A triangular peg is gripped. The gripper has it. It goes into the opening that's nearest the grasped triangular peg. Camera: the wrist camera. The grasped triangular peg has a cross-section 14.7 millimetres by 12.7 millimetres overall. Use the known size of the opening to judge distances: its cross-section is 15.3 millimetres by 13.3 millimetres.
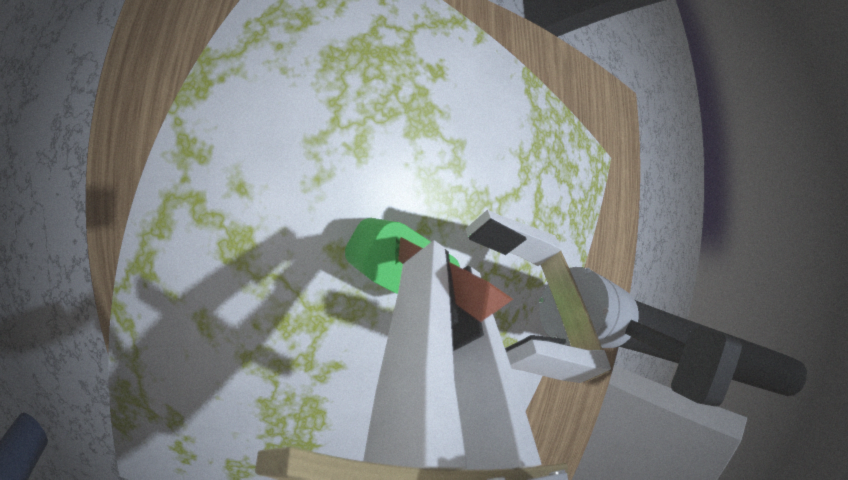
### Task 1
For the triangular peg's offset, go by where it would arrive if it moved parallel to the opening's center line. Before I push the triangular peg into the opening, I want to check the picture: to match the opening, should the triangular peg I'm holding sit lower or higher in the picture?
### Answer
lower
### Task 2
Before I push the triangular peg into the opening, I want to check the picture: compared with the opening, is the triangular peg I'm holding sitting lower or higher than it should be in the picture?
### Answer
higher
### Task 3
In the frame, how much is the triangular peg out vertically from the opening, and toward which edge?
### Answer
2 mm, toward the top edge
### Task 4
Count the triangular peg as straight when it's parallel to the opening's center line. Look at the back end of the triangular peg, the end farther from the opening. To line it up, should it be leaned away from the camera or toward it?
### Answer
Away
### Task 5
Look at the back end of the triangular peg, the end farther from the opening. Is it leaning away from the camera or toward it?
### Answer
Toward it
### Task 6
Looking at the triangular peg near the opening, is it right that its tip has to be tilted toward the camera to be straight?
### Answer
Yes
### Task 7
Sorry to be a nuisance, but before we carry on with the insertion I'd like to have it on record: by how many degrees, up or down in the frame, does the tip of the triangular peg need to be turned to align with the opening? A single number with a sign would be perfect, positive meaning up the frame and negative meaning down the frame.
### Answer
-4°
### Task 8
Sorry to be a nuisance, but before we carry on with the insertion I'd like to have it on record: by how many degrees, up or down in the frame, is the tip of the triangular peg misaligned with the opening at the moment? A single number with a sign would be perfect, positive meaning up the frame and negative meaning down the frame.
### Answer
+4°
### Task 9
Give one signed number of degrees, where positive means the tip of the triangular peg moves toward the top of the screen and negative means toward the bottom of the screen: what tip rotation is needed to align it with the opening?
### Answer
-4
